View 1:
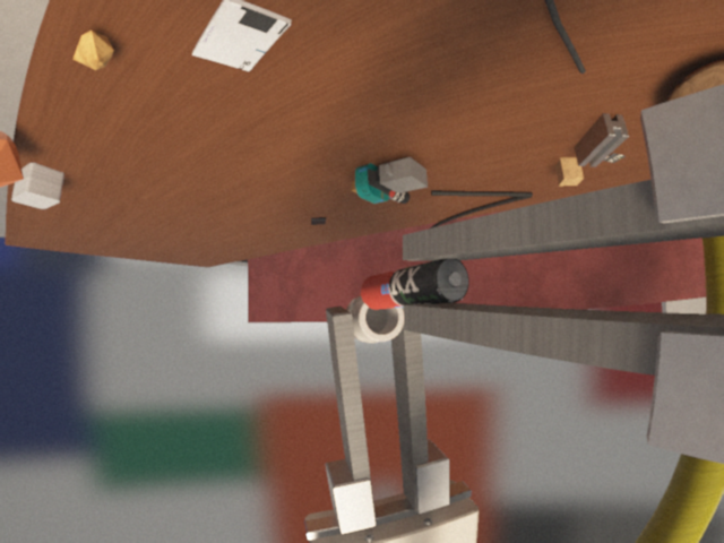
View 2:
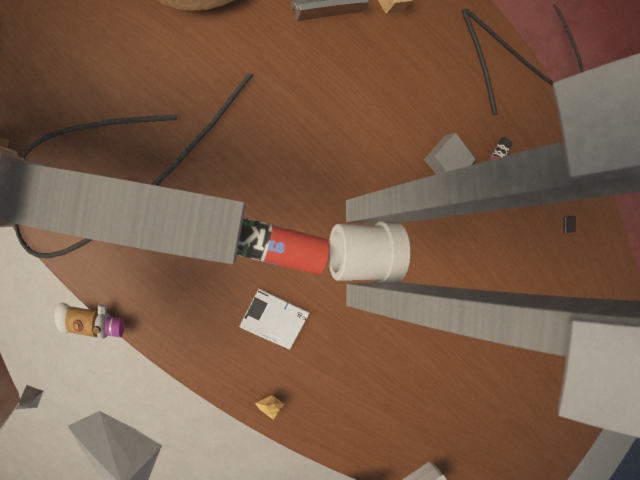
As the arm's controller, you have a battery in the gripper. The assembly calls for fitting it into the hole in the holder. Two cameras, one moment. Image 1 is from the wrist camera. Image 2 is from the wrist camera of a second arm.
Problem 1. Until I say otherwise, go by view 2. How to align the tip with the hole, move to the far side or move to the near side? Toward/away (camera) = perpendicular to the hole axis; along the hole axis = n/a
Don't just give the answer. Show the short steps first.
View 2: tip at (323, 257), hole at (335, 252)
View 1: tip at (375, 292), hole at (382, 317)
Let g be the gap along the axis, d the offset away from view 2's camera, and s the offset downward in view 2
s ≈ 1.9 mm
In view 2 it looks 4.7 mm out along the axis: 0.96 g + 0.29 d = 4.7
In view 1 it looks -10.7 mm across the axis (down is positive): -0.99 d + 0.11 s = -10.7
Solving: g = 1.6 mm, d = 11.0 mm
Answer: Near side
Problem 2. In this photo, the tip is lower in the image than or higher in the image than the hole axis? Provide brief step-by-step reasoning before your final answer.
Tip at (323, 257), hole at (335, 252)
Gap along the axis ≈ 1.5 mm
Pushed straight in, it lands at (327, 257)
Its miss has a component of 5.0 px toward the bottom of the picture
Scale that way ≈ 2.67 px/mm
Offset = 5.0 / 2.67 = 1.9 mm
Answer: Lower
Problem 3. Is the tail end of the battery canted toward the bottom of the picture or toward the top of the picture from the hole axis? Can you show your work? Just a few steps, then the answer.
Tip at (323, 257)
30 mm back along its center line: (248, 238)
If it were straight, that would be at (246, 256)
The difference has a component of 17.9 px toward the top of the picture
At about 2.68 px/mm, that's 17.9 / 2.68 = 6.7 mm
Its tail end leans asin(6.7 / 30) = 13° that way, so its tip points toward the bottom of the picture
Answer: Up
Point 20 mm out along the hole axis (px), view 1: (397, 316)
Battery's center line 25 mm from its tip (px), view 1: (408, 287)
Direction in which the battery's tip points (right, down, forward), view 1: [-0.45, 0.13, 0.88]
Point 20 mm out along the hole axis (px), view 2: (280, 251)
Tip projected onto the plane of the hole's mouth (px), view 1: (374, 292)
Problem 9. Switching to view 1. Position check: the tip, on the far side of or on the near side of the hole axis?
Near side
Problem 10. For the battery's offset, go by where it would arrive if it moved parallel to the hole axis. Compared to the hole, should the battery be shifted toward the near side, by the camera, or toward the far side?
Toward the far side, 1.8 mm.
